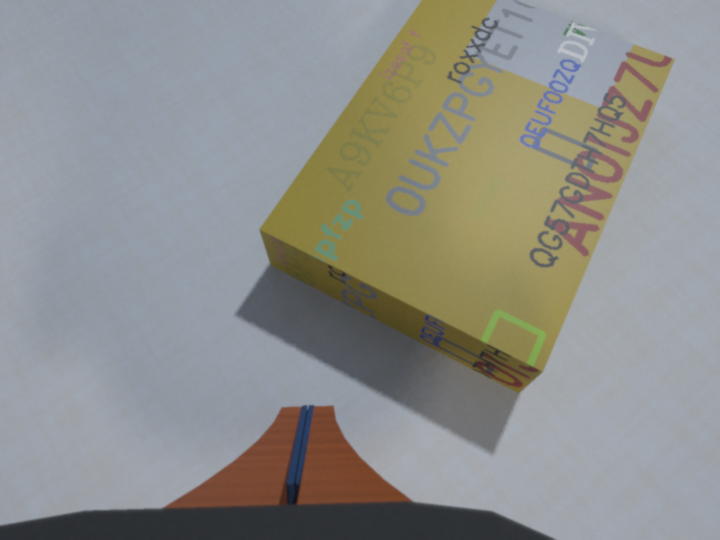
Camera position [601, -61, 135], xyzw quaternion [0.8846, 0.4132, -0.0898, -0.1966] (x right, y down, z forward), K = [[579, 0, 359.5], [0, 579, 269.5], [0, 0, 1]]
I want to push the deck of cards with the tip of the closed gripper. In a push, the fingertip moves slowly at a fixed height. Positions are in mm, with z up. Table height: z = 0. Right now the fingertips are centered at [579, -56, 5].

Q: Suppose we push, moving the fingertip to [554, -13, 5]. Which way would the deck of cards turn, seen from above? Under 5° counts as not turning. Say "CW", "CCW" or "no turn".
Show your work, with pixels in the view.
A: The push goes from [309, 439] to [380, 247].
In the view, it goes mostly up.
The center of mass is at [476, 160]. Projected to the push's height, it's at [472, 171].
The push's line passes left of the center of mass.
Pushing up, left of the center of mass, turns it clockwise.
Answer: CW
